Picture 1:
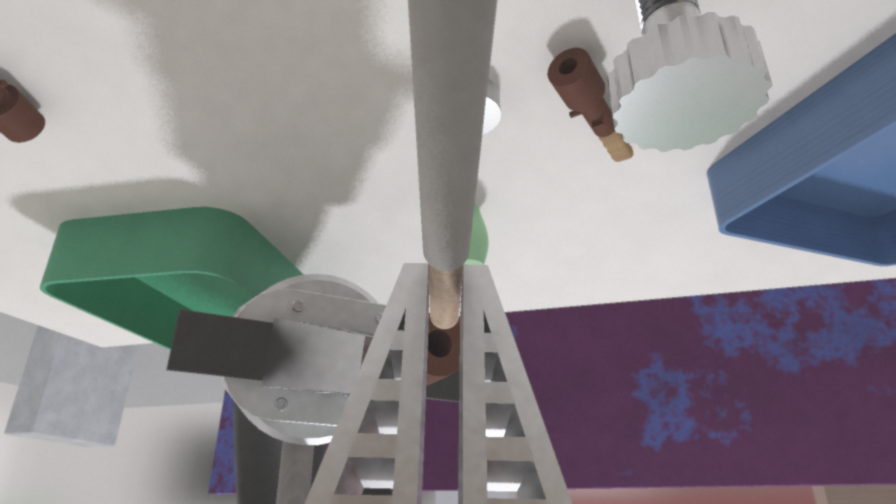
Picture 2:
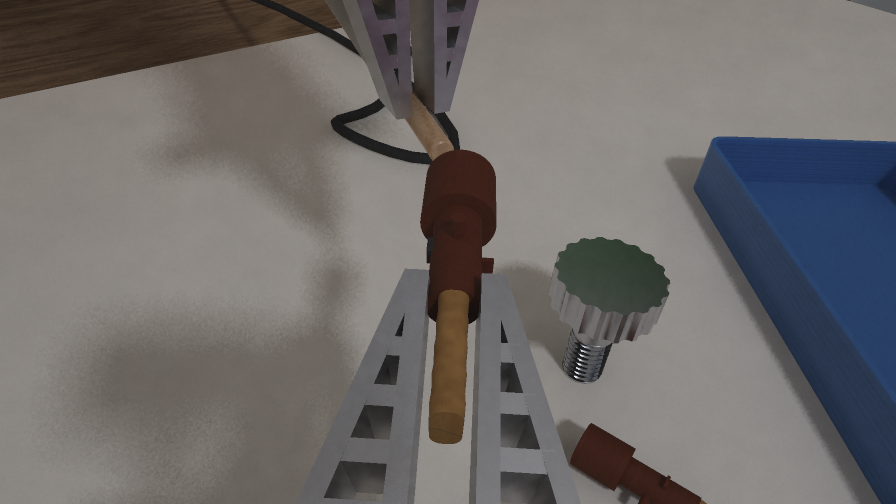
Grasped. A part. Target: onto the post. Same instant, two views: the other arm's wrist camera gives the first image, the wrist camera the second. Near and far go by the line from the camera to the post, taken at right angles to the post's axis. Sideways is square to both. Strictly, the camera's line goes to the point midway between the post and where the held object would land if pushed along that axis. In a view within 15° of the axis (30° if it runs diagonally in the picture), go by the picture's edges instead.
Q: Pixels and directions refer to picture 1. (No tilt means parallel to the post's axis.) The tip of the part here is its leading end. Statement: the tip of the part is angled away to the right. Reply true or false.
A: true
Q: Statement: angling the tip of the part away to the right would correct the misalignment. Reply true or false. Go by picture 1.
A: false
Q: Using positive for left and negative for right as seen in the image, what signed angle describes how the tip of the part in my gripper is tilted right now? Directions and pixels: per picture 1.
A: -24°
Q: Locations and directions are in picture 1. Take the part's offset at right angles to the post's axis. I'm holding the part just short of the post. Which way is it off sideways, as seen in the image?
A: Left.
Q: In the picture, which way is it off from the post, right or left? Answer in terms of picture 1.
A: left
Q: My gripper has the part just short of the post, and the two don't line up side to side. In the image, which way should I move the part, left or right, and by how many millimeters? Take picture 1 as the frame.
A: Right, 1.2 mm
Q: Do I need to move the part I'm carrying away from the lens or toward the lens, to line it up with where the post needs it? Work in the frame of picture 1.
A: I need to move it away from the lens.
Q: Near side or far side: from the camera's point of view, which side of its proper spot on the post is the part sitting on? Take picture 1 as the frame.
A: Near side
